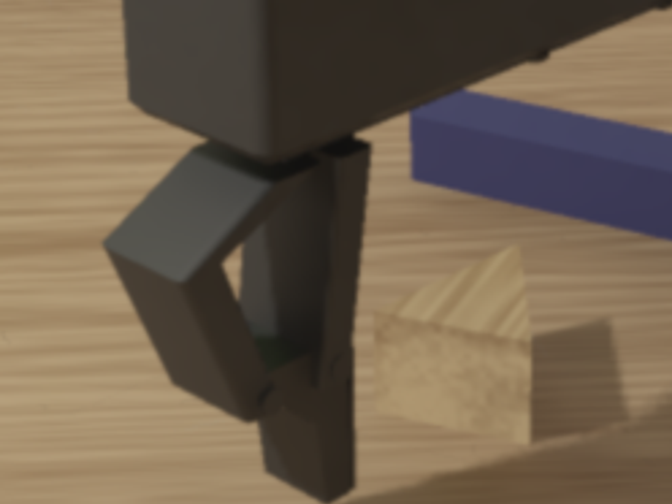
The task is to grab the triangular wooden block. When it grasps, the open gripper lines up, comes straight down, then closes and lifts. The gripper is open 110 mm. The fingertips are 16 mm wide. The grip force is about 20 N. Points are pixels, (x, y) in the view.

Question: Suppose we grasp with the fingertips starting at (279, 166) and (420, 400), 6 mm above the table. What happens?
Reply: A finger hits the triangular wooden block on the way in.
